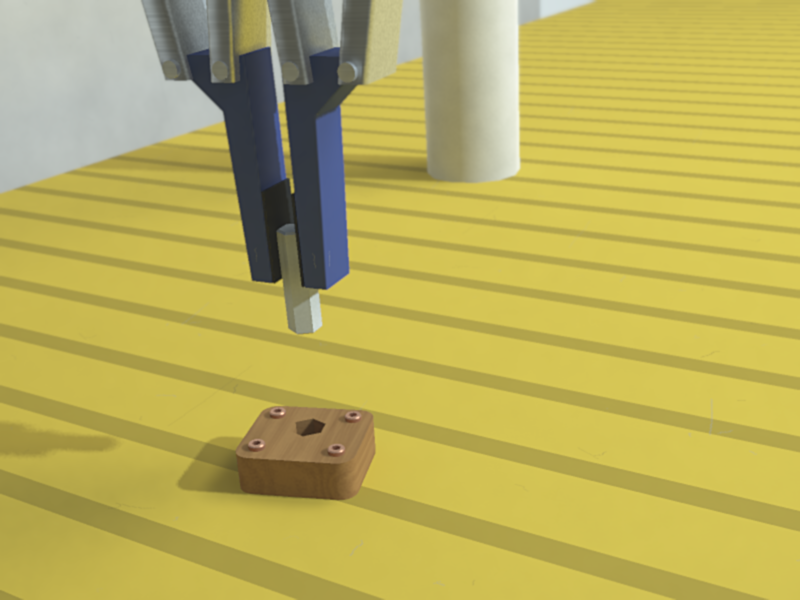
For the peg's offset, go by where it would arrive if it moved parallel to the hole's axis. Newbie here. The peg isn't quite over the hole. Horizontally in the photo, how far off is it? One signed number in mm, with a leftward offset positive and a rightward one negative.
-1.9 mm
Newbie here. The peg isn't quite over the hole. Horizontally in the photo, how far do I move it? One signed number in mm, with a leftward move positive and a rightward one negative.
+1.9 mm
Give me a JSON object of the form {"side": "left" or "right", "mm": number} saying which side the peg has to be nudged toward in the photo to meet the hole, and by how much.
{"side": "left", "mm": 1.9}
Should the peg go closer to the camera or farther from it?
Closer
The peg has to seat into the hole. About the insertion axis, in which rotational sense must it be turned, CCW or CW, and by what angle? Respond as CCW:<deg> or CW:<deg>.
CCW:14
